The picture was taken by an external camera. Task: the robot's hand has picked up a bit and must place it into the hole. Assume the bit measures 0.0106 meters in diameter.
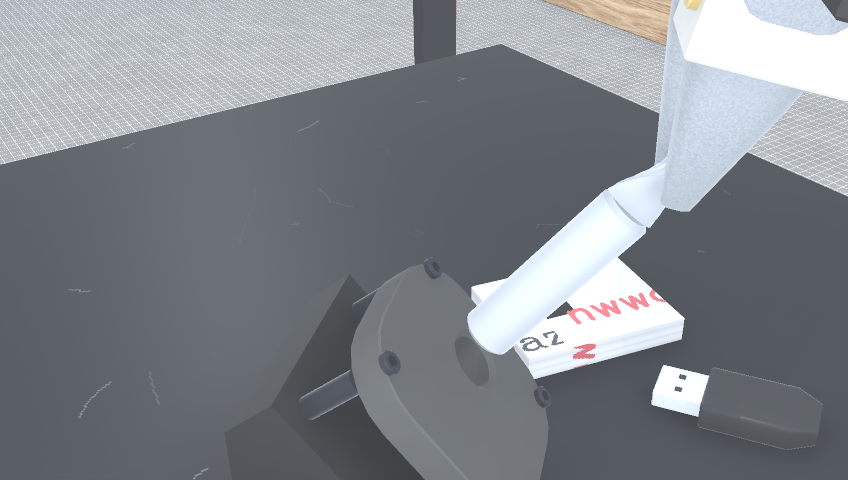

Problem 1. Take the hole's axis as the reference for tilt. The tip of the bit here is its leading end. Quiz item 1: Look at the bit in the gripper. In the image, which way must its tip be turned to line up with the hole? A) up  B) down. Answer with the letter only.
A
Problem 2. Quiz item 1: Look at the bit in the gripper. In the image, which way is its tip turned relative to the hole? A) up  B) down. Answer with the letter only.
B
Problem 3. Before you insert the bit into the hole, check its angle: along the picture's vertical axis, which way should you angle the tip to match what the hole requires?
Up
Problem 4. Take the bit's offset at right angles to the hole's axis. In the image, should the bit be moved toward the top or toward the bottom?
Bottom
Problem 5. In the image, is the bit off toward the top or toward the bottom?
Top
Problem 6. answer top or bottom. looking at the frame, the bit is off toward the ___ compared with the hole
top
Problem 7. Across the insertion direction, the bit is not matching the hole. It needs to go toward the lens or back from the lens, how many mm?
Back from the lens, 12.2 mm.
